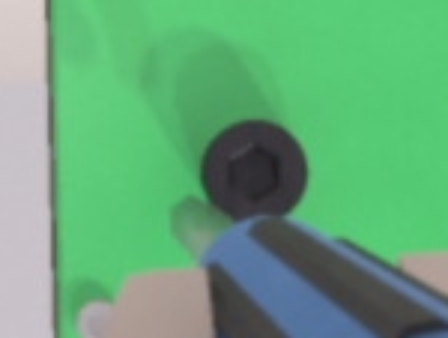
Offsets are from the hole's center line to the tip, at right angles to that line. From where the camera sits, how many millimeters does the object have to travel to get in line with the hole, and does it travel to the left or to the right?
8 mm, to the right

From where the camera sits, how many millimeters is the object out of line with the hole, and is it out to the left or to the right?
8 mm, to the left

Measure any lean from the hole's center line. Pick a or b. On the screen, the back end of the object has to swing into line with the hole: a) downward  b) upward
b

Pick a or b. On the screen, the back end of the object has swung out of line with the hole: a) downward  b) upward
a

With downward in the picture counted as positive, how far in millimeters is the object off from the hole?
+6 mm

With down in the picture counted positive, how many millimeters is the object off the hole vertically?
6 mm

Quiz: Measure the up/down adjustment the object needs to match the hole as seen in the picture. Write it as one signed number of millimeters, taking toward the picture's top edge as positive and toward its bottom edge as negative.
+6 mm

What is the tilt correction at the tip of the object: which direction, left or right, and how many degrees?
Right, 4.7°

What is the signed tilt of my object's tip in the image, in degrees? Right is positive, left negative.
-4.7°

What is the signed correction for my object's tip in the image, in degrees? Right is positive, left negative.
4.7°
